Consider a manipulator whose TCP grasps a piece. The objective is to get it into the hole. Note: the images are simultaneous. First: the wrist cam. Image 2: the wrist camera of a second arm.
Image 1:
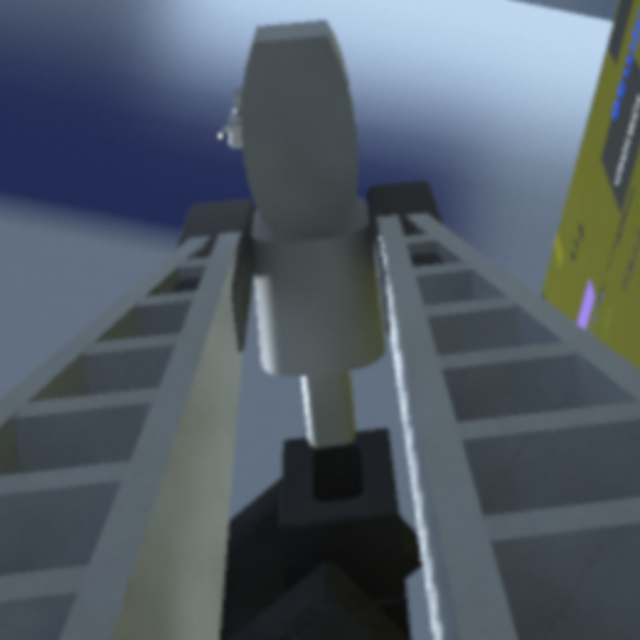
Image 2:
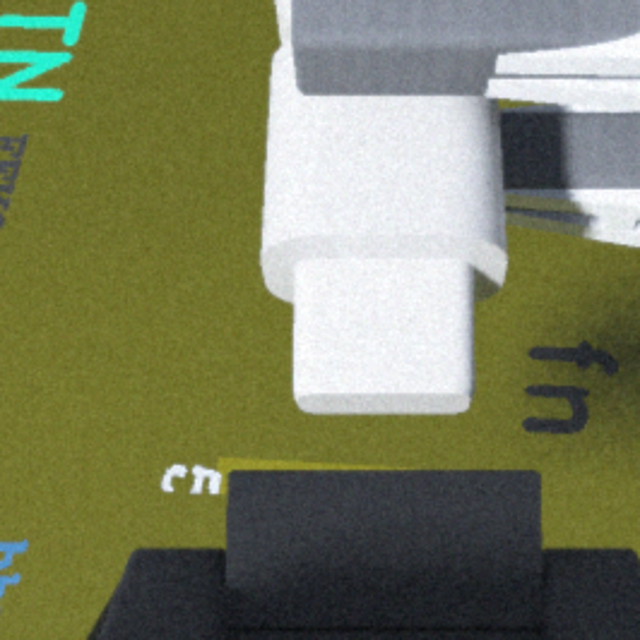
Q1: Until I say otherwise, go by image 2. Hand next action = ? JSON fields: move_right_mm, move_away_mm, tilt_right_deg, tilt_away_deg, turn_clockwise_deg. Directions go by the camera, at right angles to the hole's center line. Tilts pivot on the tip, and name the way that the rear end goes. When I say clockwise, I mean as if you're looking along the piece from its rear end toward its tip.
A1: {"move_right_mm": 0.0, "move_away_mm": 0.0, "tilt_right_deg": 0, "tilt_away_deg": 0, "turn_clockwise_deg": 0}
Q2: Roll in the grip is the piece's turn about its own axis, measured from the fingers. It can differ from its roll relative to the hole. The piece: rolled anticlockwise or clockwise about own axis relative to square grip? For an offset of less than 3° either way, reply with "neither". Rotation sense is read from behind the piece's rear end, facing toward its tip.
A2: neither
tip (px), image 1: (332, 421)
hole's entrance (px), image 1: (337, 472)
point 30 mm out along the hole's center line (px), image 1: (314, 251)
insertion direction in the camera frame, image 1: [0.08, 0.97, 0.21]
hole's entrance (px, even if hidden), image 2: (384, 492)
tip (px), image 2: (384, 403)
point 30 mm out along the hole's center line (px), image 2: (384, 131)
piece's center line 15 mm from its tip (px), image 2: (384, 222)
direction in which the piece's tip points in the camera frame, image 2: [0.00, 0.99, -0.14]
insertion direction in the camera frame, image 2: [0.00, 0.99, -0.14]
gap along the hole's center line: 0.0072 m
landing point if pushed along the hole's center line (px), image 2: (384, 492)
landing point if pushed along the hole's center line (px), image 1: (337, 472)
